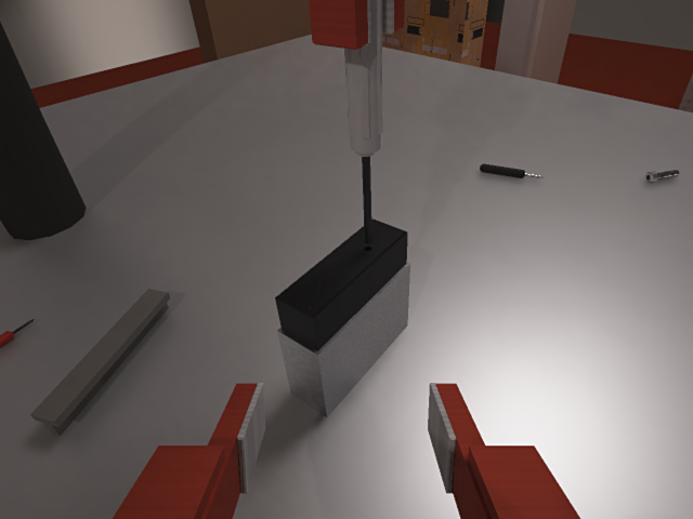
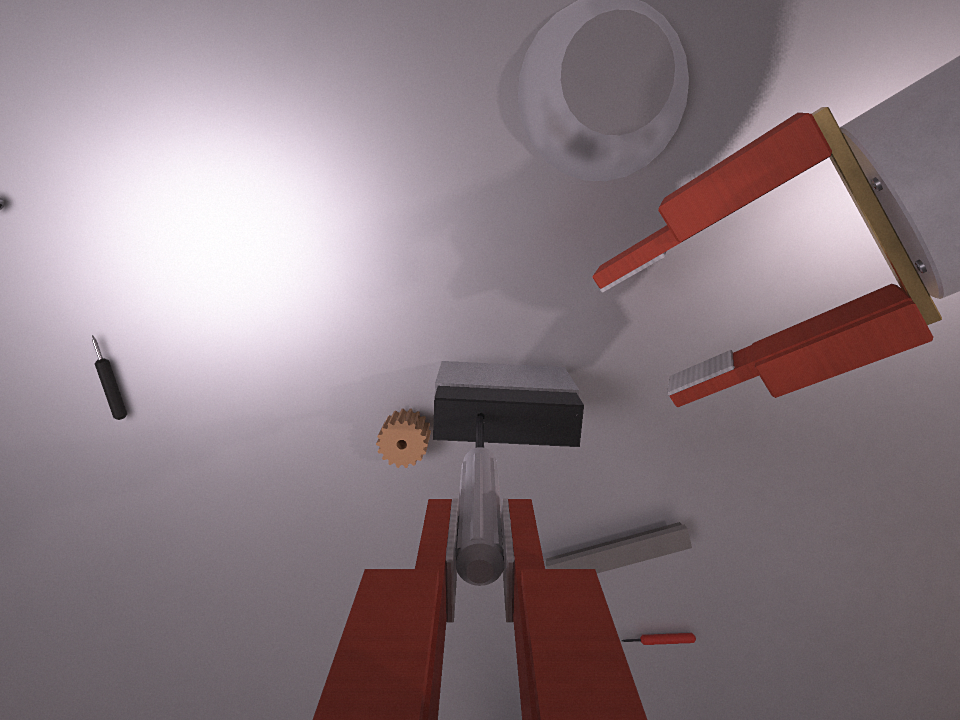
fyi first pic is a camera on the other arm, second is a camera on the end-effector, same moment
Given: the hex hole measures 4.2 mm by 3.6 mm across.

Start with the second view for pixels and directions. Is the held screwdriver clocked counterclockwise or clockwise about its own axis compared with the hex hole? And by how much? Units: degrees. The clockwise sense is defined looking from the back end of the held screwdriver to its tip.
Can't tell exactly from this view: probably between 19 degrees clockwise and 15 degrees counterclockwise. A closer look or another angle would help.
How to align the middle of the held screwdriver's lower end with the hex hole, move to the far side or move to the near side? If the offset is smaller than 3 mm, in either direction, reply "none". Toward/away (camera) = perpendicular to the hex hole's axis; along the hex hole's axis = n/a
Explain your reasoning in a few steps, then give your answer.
The second view: tip at [479, 418], hex hole at [481, 416]
The first view: tip at [368, 242], hex hole at [368, 248]
Let g be the gap along the axis, d the offset away from the second view's camera, and s the offset to the right in the second view
s ≈ -0.6 mm
In the second view it looks 1.3 mm out along the axis: 0.34 g + 0.94 d = 1.3
In the first view it looks 3.1 mm out along the axis: 0.79 g + 0.34 d - 0.51 s = 3.1
Solving: g = 3.5 mm, d = 0.1 mm
Answer: none
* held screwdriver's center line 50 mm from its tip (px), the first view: [365, 149]
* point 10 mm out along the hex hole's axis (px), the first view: [367, 232]
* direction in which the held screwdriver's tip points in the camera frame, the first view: [0.05, 0.78, 0.63]
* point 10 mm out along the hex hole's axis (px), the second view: [481, 423]
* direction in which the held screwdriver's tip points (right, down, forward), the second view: [0.00, -0.23, 0.97]
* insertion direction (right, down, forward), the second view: [0.00, -0.23, 0.97]
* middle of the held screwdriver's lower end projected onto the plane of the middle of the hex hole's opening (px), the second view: [479, 416]
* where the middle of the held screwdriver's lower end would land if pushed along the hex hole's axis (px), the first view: [368, 247]
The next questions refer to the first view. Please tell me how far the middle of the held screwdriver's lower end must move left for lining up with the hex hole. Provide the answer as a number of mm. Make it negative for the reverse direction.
0.3
